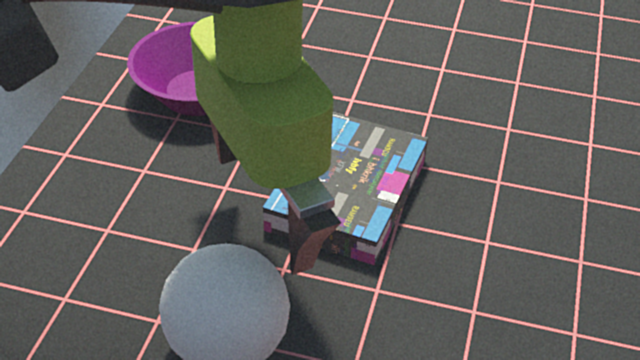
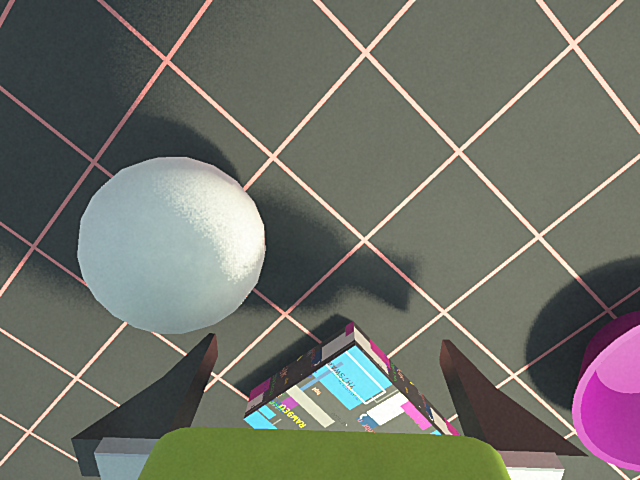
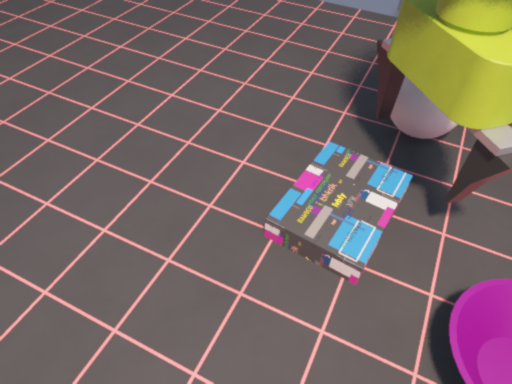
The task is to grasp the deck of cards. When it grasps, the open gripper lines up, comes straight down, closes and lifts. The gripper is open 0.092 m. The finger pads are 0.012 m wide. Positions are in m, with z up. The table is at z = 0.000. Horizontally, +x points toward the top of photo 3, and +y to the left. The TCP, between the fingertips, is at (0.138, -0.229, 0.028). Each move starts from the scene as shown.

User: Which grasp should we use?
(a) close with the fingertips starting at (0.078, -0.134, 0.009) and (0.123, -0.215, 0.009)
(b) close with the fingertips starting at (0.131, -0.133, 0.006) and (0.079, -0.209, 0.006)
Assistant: (b)

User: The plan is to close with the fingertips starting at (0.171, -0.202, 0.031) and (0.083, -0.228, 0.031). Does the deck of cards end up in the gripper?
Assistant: No

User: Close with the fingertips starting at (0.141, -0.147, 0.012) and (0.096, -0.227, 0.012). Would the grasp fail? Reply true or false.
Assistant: false

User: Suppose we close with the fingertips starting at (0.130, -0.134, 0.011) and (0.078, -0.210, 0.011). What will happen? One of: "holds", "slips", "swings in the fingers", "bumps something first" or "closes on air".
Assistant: holds

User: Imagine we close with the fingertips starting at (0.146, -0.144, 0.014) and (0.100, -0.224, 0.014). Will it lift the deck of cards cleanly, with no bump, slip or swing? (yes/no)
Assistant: yes

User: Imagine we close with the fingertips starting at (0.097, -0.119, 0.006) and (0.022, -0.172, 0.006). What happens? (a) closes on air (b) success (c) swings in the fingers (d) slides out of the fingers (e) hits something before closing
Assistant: d

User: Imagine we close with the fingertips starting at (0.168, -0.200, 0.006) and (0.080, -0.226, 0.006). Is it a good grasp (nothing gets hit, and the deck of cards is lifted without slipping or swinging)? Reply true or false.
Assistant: false

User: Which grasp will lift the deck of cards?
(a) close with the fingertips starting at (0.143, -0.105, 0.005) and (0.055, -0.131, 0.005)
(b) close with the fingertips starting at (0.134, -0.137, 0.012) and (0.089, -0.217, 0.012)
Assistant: (b)

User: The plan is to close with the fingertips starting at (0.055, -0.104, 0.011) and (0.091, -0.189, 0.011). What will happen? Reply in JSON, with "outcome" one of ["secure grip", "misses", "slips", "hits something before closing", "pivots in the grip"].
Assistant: {"outcome": "hits something before closing"}

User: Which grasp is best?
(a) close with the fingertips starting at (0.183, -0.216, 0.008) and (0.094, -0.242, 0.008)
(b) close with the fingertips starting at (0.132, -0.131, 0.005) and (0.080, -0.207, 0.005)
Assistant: (b)

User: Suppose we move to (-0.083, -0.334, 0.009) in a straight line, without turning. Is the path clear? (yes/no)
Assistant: no

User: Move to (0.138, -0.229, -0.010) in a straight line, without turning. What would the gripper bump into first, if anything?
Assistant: The table

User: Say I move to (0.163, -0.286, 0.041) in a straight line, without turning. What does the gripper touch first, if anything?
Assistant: The ball
